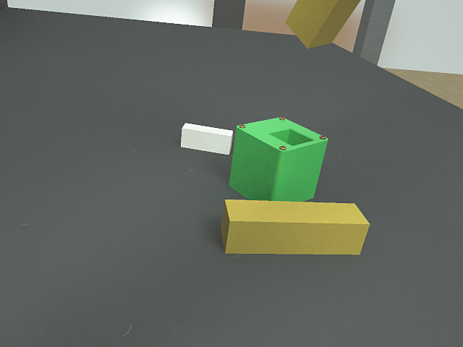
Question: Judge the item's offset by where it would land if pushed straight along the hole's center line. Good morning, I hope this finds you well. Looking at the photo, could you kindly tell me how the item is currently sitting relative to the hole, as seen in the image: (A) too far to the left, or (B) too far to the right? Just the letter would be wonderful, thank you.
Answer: A
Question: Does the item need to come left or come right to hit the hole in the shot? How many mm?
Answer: Right, 3.2 mm
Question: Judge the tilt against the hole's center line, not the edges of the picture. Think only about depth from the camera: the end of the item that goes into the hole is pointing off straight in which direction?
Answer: Away from the camera
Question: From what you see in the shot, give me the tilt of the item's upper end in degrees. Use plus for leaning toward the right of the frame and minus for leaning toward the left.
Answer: 19°
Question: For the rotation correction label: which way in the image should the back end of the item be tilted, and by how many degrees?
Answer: Left, 19°
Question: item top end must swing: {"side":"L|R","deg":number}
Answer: {"side":"L","deg":19}
